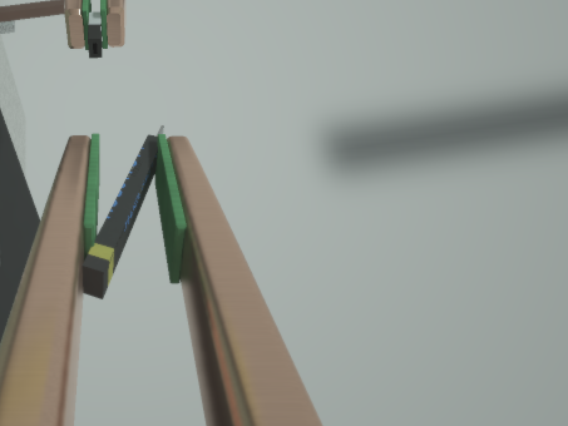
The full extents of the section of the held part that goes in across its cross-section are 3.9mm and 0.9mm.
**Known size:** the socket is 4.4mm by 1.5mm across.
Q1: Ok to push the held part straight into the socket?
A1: Not yet. Swing the held part's tail end 20° right and 9° to the far side, pivoting on its tip. Turn it 3° counterclockwise, as seen from its tail end. Shift the held part 19.8 mm left and 17.7 mm to the near side. Then slide it straight in.
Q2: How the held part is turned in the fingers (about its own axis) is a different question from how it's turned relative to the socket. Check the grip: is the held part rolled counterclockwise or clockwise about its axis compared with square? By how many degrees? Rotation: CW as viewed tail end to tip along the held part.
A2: Unclear from this view: somewhere between 23° clockwise and 8° counterclockwise. I'd look again from closer, or from another side.
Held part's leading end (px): (162, 130)
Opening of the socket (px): (95, 48)
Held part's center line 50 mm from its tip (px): (111, 241)
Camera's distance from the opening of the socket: 15.0 cm
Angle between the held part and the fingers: 19°
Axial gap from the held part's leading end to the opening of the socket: 27.3 mm
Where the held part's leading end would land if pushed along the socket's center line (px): (153, 84)
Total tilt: 22°
